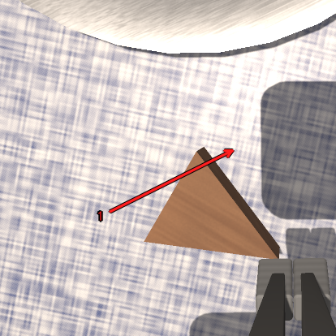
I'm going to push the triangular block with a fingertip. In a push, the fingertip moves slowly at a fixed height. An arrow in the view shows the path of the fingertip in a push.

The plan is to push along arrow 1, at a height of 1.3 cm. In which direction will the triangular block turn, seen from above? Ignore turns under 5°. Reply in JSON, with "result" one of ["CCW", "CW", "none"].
{"result": "CW"}
